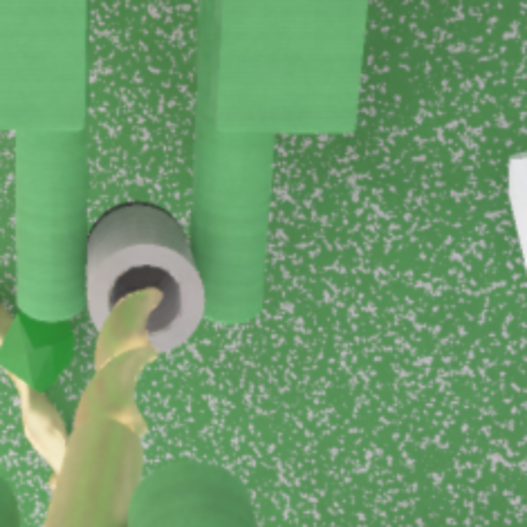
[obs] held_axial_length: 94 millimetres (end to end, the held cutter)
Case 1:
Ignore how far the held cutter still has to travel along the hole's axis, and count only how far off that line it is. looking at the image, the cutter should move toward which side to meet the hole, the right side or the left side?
the right side

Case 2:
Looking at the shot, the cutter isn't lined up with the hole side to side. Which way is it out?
Left

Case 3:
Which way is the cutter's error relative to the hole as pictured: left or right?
Left

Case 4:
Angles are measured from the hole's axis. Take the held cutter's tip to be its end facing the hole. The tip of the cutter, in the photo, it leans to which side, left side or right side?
right

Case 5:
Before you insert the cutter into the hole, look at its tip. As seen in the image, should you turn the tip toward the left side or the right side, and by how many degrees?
The left side, 8 degrees

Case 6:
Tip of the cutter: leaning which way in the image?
Right

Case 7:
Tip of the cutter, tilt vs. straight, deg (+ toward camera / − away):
-2°
